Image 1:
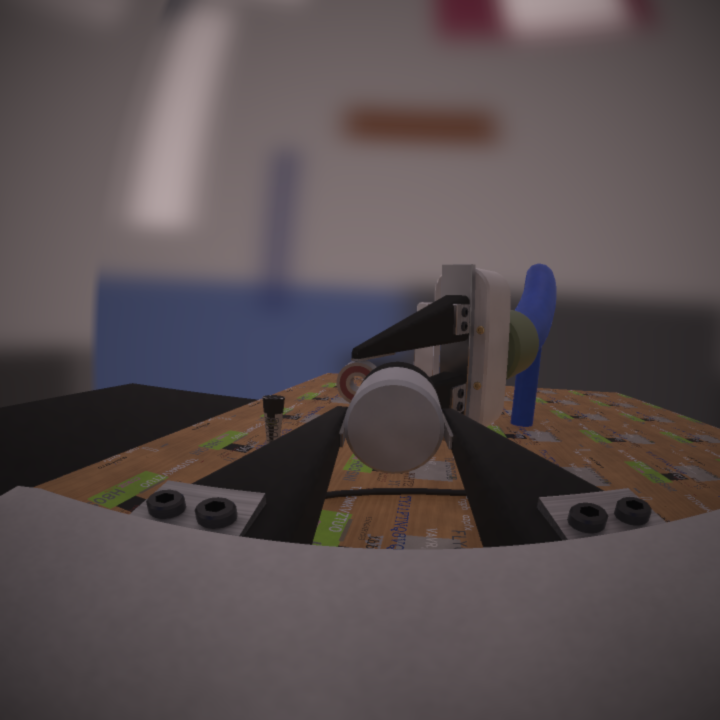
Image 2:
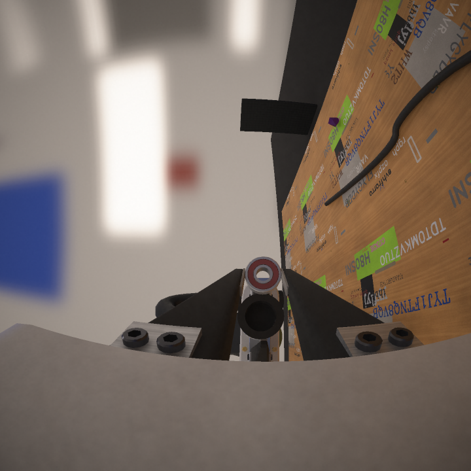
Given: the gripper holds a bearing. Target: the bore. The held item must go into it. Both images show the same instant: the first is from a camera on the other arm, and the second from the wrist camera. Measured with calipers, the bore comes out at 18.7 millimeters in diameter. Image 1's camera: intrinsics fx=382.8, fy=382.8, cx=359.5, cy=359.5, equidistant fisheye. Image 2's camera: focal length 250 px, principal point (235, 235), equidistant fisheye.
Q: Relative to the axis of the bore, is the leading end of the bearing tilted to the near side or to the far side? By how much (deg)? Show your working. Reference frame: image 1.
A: Leading end at (357, 384)
10 mm back along its center line: (362, 378)
If it were straight, that would be at (360, 378)
The difference has a component of 0.6 px to the near side
At about 2.21 px/mm, that's 0.6 / 2.21 = 0.3 mm
Its tail end leans asin(0.3 / 10) = 2° that way, so its leading end points to the far side
=> far side, 2 degrees
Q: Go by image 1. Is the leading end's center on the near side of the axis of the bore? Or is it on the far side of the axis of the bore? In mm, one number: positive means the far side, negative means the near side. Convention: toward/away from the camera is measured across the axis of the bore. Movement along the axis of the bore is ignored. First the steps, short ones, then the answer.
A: Leading end at (357, 384), bore at (397, 401)
Gap along the axis ≈ 24.7 mm
Pushed straight in, it lands at (348, 399)
Its miss has a component of 15.2 px to the far side
Scale that way ≈ 2.75 px/mm
Offset = 15.2 / 2.75 = 5.5 mm
=> 5.5
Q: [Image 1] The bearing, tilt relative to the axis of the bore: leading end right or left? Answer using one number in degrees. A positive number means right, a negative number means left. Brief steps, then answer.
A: Leading end at (357, 384)
10 mm back along its center line: (362, 378)
If it were straight, that would be at (360, 378)
The difference has a component of 1.2 px right
At about 2.28 px/mm, that's 1.2 / 2.28 = 0.5 mm
Its tail end leans asin(0.5 / 10) = 3° that way, so its leading end points left
=> -3
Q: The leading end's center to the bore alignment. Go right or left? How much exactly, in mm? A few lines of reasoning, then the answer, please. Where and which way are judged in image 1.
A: Leading end at (357, 384), bore at (397, 401)
Gap along the axis ≈ 24.7 mm
Pushed straight in, it lands at (348, 399)
Its miss has a component of 46.8 px left
Scale that way ≈ 2.87 px/mm
Offset = 46.8 / 2.87 = 16.3 mm
=> right, 16.3 mm
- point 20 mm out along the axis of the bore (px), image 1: (399, 387)
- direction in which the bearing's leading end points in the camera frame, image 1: [-0.19, 0.17, -0.97]
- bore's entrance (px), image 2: (260, 315)
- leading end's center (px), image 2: (262, 277)
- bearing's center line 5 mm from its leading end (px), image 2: (263, 275)
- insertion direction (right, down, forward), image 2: [0.07, 0.42, 0.90]
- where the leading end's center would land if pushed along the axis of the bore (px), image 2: (261, 288)
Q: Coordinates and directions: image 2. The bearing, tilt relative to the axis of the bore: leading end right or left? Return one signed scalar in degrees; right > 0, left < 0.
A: 1
